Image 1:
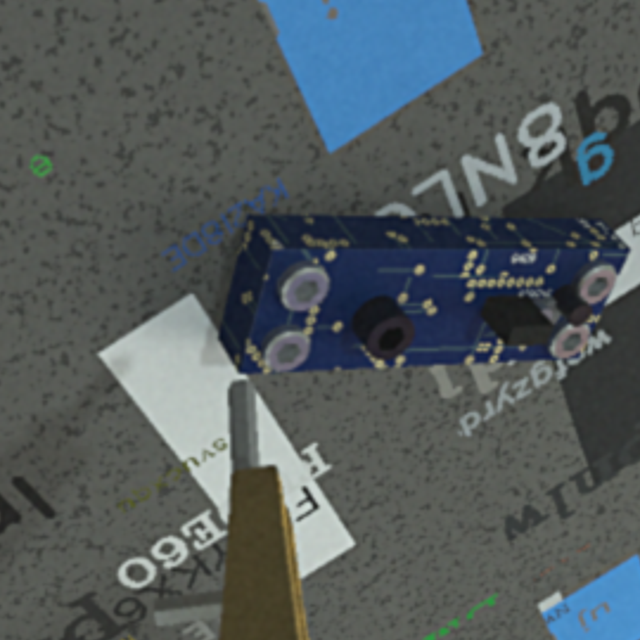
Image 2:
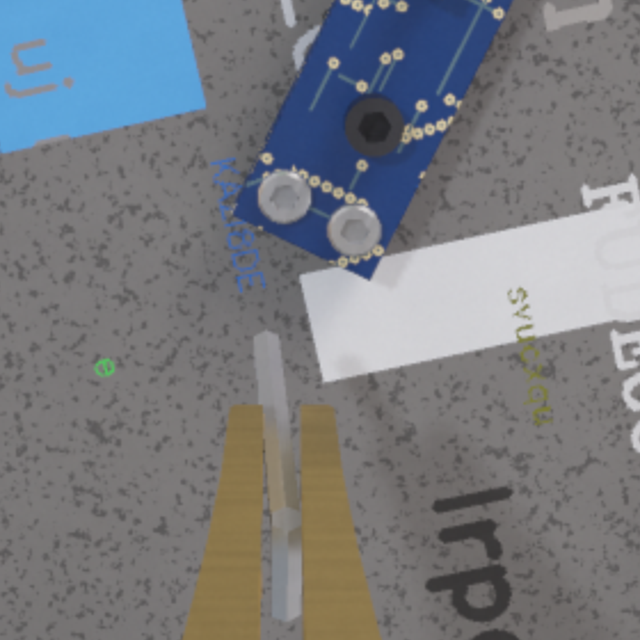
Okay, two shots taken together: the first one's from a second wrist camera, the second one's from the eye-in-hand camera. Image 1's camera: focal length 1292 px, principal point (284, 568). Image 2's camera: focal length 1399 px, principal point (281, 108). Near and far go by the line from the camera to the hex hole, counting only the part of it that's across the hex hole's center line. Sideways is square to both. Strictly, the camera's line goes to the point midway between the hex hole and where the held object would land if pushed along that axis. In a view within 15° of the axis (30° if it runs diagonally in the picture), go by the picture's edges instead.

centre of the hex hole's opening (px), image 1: (391, 339)
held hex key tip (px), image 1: (241, 386)
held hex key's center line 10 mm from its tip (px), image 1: (244, 449)
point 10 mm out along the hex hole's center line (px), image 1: (423, 382)
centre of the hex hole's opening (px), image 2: (374, 127)
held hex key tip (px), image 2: (266, 340)
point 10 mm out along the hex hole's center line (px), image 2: (379, 139)
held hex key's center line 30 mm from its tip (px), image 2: (285, 522)
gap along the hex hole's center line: 10.7 mm
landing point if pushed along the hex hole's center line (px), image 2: (267, 316)
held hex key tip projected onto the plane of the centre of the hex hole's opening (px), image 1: (211, 336)
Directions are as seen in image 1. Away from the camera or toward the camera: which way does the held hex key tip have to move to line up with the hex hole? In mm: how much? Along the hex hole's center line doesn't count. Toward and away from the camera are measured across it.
away, 19.7 mm
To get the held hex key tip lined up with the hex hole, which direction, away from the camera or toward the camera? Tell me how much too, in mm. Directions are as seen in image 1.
away, 19.7 mm
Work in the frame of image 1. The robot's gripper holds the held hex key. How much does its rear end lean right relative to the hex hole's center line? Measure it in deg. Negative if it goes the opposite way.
-21
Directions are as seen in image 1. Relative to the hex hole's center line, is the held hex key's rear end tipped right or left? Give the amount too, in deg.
left, 21 degrees
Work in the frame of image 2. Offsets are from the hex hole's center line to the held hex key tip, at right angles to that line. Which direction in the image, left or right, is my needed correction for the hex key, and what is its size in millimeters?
Right, 13.5 mm
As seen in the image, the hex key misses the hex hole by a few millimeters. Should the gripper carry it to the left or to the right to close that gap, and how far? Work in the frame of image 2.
To the right, 13.5 mm
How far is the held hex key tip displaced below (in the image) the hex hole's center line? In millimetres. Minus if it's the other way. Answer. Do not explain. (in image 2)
+24.5
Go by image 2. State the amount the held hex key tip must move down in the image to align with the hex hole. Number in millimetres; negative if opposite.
-24.5
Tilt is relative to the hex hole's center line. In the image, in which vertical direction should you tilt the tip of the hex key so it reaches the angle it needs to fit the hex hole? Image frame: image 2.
Down
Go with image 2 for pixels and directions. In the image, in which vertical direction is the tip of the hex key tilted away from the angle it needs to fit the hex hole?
Up
